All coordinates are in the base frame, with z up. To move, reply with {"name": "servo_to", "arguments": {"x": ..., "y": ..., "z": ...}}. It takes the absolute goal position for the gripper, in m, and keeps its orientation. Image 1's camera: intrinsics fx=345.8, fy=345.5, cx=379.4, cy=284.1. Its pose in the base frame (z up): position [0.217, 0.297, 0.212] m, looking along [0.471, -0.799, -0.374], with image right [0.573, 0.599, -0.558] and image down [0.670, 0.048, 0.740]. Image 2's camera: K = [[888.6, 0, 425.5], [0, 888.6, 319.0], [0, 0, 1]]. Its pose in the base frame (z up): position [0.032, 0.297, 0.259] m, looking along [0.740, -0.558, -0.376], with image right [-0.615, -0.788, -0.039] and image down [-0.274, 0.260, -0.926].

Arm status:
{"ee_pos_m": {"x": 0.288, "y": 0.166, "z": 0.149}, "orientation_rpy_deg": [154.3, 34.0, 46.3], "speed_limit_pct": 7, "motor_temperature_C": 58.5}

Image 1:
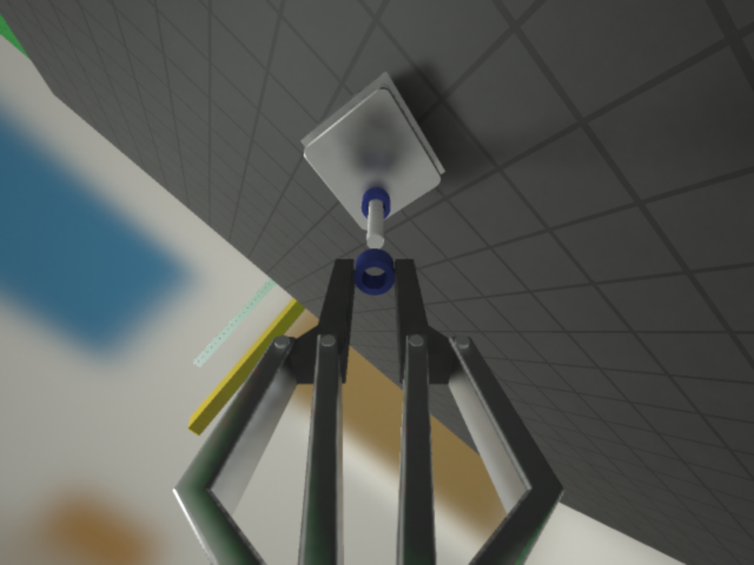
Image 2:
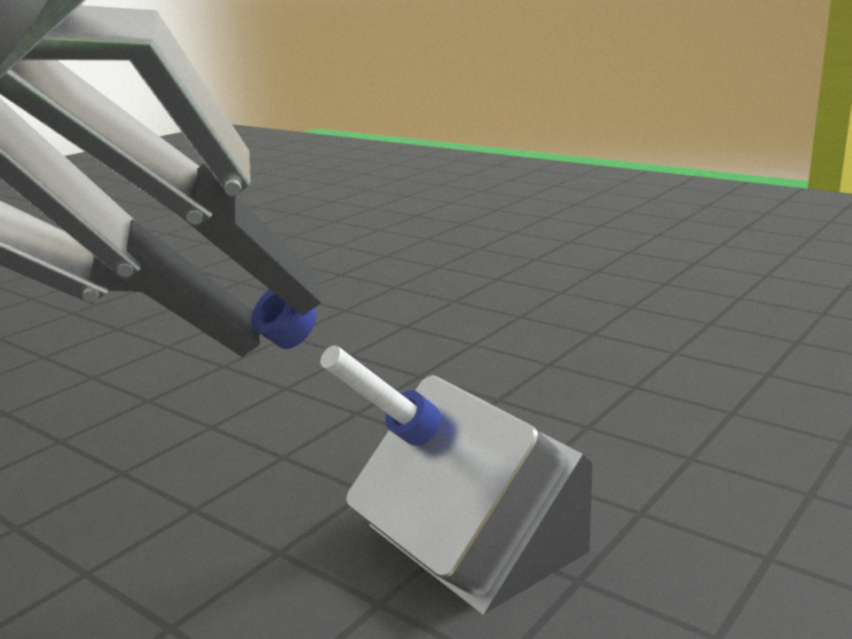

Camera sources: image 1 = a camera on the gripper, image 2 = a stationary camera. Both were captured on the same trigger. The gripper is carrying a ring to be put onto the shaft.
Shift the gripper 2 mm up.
{"name": "servo_to", "arguments": {"x": 0.288, "y": 0.166, "z": 0.151}}
